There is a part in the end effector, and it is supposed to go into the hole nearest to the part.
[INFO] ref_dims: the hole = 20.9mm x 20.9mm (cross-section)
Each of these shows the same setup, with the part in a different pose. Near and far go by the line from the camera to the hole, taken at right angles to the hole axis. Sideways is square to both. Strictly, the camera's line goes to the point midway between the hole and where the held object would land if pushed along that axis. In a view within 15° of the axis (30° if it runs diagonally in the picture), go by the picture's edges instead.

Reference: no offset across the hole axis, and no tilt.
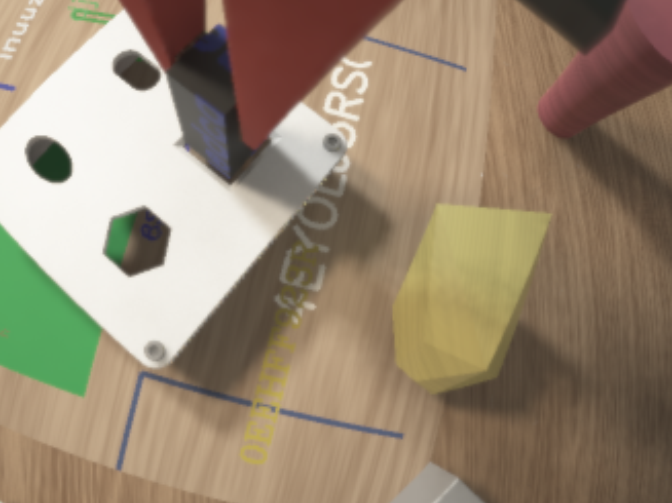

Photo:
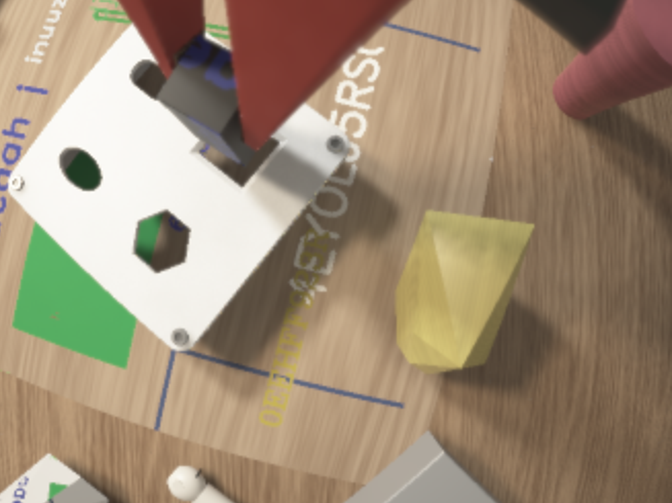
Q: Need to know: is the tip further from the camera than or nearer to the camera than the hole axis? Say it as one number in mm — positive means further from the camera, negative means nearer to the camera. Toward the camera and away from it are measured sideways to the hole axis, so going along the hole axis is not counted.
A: 1.2
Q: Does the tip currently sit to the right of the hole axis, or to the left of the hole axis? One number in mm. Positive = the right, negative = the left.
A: 2.7
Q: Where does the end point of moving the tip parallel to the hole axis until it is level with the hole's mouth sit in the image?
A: (243,139)

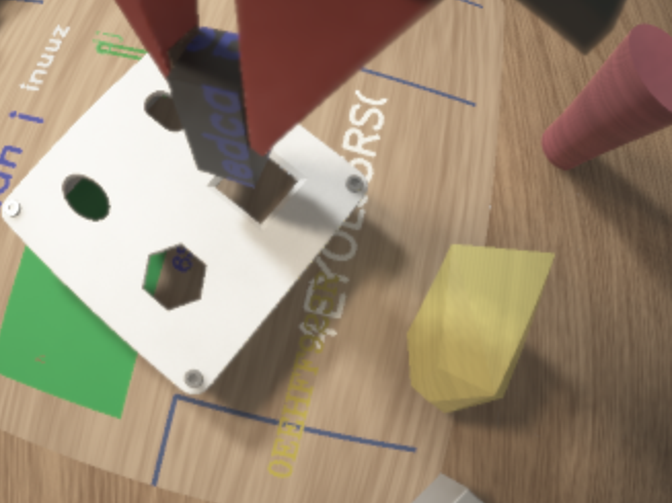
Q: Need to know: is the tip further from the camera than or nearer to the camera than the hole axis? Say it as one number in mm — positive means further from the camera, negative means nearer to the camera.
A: 3.2
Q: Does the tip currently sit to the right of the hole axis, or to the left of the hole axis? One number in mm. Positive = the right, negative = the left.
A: -6.3
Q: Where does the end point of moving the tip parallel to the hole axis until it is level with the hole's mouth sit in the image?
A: (238,172)

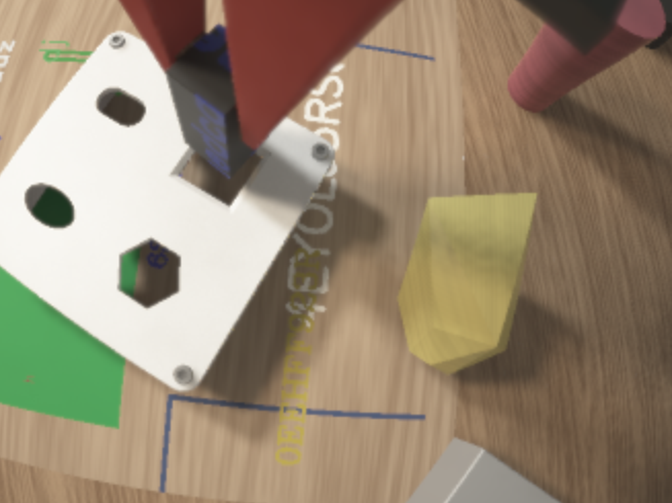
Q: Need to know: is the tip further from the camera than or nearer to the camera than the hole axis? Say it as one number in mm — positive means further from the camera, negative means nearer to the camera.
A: 4.5
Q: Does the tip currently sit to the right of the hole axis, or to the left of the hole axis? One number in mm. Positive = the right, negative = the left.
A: 3.1
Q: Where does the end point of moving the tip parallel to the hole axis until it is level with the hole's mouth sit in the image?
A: (228,150)

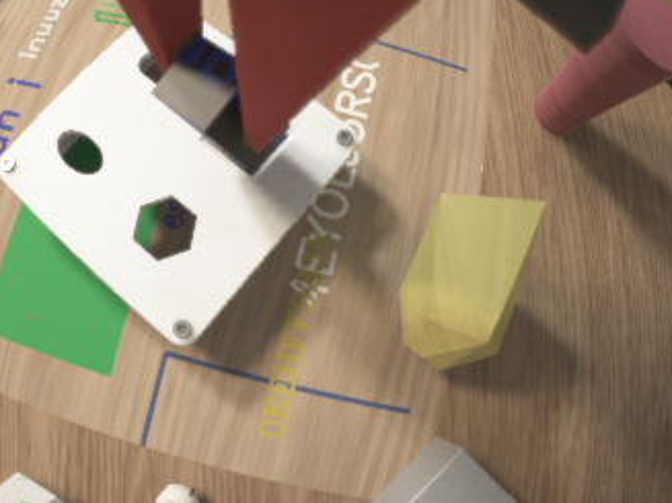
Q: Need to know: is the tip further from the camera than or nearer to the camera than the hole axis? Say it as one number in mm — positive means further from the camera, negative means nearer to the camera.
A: -5.6
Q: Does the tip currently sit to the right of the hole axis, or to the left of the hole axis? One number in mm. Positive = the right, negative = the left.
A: 0.5
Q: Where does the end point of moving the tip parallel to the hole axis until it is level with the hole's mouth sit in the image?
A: (249,150)

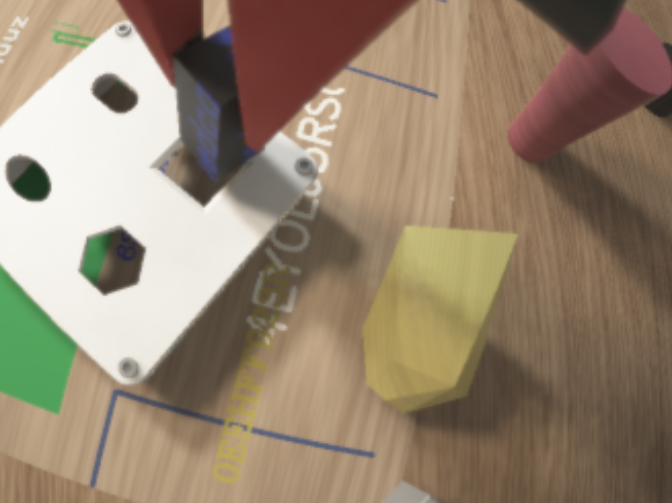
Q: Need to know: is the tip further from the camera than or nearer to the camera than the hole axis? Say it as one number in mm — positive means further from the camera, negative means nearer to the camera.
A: 2.7
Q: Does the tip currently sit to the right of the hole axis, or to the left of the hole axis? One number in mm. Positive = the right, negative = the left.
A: 6.8
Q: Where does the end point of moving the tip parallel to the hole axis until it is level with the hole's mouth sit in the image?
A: (222,155)

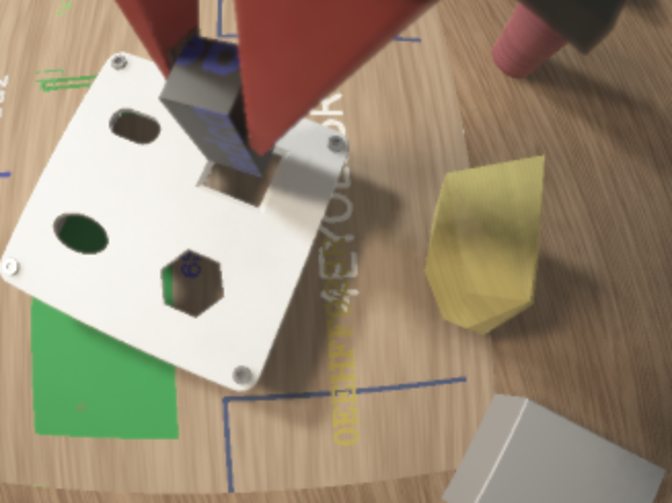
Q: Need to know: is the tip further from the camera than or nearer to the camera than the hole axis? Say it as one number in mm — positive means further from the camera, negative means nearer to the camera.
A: 3.4
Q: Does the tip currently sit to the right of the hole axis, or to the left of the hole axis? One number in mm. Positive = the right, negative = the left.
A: 1.2
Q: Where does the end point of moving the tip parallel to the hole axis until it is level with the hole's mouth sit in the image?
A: (246,159)

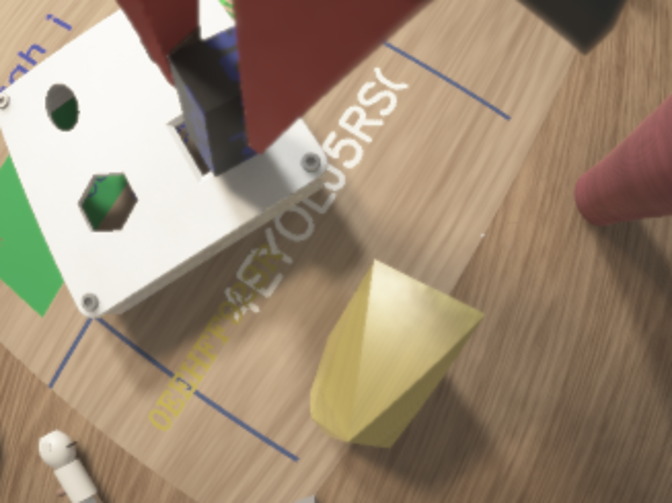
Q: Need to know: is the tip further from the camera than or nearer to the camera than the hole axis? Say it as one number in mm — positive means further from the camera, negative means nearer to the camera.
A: -5.9
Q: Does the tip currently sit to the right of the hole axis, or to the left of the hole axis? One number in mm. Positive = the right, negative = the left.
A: 2.7
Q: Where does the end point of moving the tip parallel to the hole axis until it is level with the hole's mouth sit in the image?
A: (229,143)
